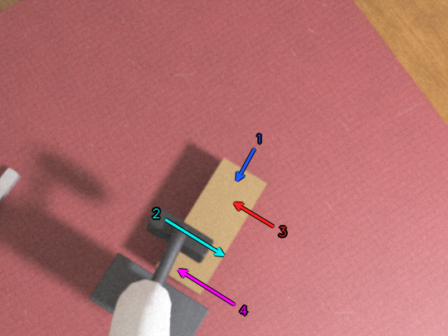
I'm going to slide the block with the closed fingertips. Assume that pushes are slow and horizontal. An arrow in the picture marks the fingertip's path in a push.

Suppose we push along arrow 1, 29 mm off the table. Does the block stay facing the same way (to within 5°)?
Yes
